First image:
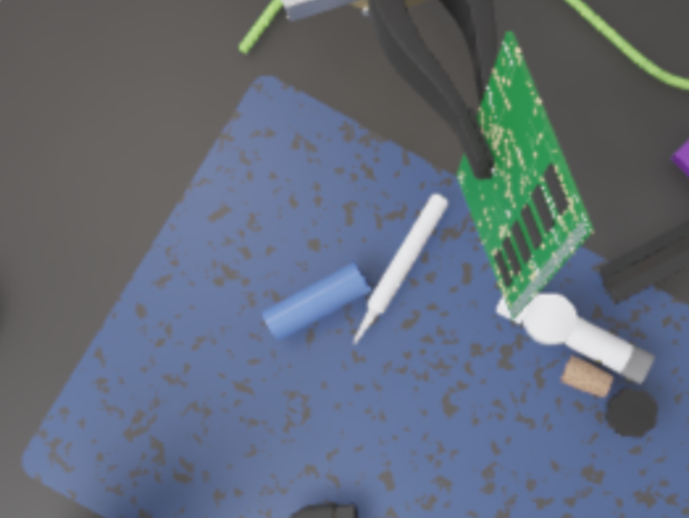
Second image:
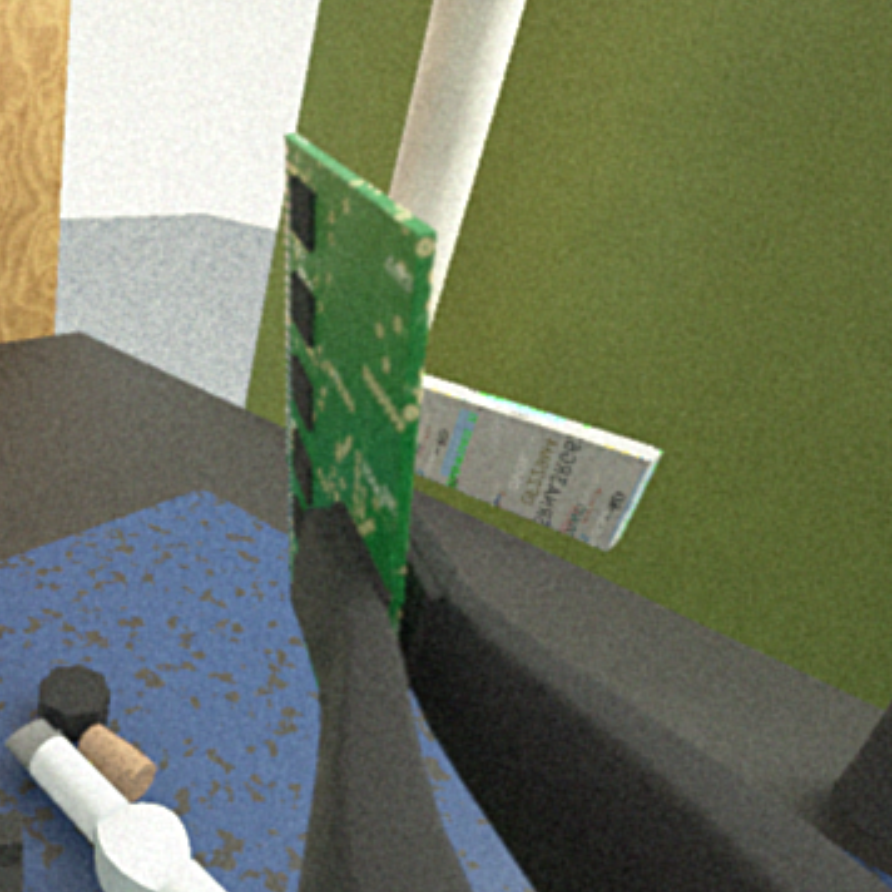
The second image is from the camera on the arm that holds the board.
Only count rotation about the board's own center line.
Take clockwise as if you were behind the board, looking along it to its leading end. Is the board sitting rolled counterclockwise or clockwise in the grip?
Counterclockwise
